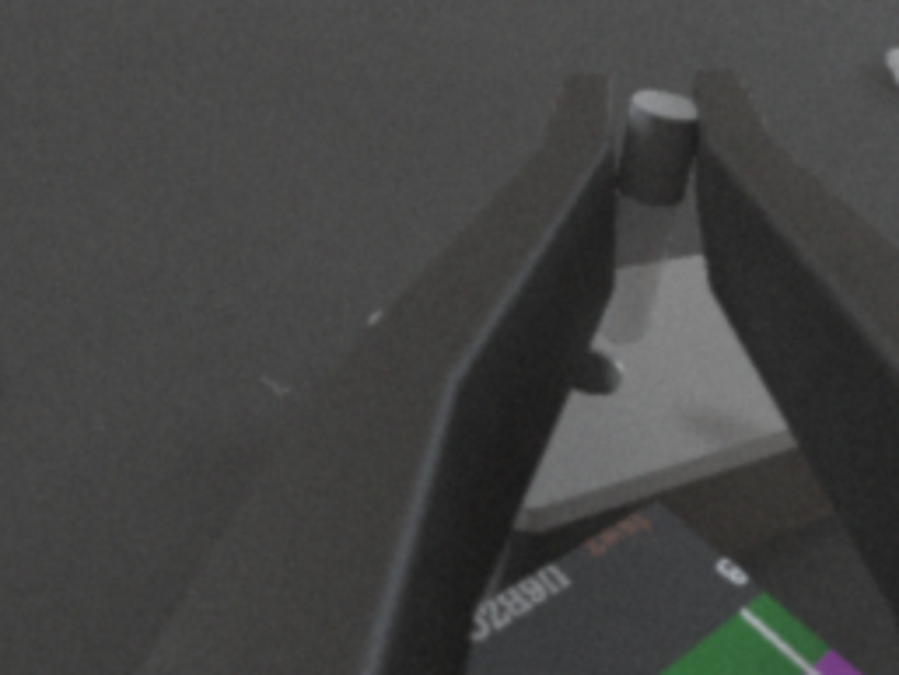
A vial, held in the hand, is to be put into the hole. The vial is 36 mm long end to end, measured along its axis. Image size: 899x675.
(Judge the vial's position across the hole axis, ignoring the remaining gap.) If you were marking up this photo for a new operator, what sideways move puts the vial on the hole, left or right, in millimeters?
Left, 3.3 mm
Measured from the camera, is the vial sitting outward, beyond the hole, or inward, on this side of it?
Inward
